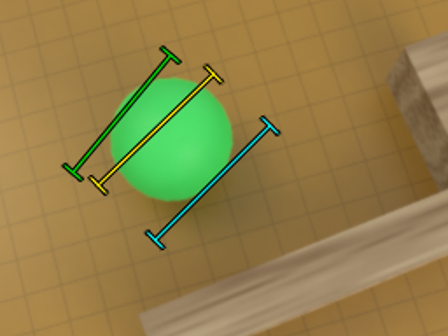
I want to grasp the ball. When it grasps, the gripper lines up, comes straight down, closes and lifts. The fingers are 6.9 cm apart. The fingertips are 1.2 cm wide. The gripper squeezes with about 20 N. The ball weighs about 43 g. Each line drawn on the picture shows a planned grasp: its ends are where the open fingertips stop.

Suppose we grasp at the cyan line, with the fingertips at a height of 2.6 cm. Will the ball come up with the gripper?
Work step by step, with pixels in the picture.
Open fingertips: (155, 240) and (270, 125)
Way in: clear.
The fingers overlap it by 1.6 cm from their tips.
They only catch its edge, so the first finger pushes it aside.
Answer: No
